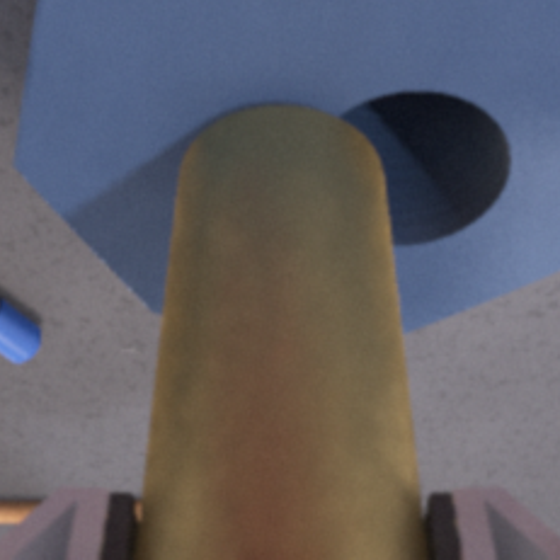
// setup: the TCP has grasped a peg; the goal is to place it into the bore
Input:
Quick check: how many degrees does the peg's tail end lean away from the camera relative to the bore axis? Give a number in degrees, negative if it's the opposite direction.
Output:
0.0

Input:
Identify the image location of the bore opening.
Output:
[409, 173]

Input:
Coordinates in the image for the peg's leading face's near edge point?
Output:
[270, 105]

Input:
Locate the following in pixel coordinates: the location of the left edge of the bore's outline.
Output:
[305, 182]

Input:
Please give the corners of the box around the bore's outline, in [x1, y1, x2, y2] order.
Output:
[305, 90, 510, 246]

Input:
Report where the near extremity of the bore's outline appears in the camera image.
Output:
[406, 91]

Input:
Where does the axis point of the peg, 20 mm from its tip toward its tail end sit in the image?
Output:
[281, 321]

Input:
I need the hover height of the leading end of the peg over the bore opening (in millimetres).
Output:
1

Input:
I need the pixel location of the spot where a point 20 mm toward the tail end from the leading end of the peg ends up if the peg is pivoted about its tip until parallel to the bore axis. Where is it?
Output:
[281, 321]

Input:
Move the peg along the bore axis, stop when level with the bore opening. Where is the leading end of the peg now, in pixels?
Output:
[281, 177]
